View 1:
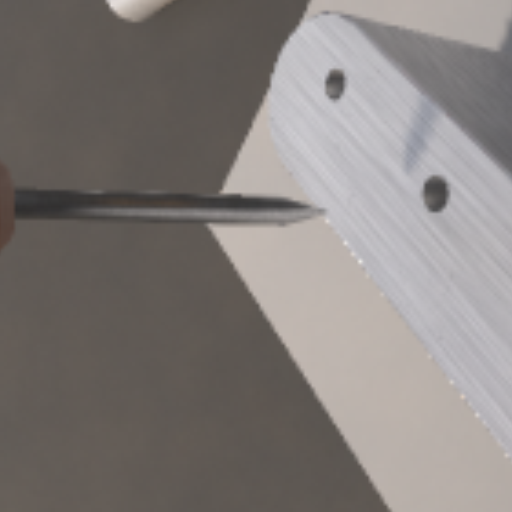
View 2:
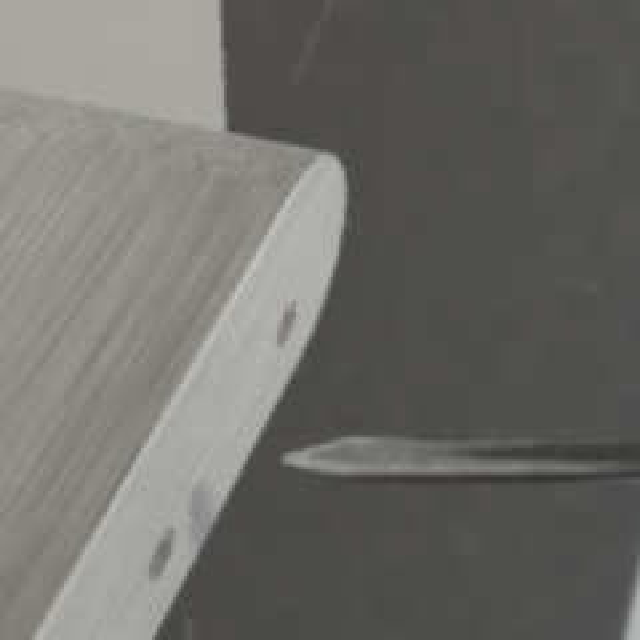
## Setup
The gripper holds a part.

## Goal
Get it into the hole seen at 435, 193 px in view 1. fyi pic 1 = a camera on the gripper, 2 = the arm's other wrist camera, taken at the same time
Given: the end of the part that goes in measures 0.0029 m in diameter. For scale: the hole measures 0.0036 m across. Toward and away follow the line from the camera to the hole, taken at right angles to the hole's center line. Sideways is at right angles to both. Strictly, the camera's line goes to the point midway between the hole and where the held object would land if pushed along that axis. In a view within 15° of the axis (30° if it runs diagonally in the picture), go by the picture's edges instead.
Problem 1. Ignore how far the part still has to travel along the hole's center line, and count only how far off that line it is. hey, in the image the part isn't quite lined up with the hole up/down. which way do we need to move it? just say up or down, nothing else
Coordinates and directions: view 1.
up
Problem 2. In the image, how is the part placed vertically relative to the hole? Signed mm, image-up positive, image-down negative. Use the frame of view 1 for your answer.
-4.1 mm
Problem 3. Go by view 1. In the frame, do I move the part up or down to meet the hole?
up
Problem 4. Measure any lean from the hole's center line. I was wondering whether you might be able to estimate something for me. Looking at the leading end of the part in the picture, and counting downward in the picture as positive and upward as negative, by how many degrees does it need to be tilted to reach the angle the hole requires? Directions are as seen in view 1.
+11°
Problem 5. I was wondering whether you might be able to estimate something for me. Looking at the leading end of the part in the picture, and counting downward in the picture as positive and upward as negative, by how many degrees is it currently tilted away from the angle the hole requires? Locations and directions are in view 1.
-11°
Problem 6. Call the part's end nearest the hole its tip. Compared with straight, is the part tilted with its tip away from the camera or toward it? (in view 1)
It's tilted with its tip toward the camera.
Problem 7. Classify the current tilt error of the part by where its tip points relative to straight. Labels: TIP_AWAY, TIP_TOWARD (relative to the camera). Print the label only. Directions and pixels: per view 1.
TIP_TOWARD
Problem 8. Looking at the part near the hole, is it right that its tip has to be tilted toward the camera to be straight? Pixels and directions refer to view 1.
No
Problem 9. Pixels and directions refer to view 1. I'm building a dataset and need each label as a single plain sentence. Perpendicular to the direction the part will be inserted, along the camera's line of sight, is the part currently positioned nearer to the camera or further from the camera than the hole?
It is positioned further from the camera.
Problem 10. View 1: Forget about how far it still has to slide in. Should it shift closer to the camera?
Yes
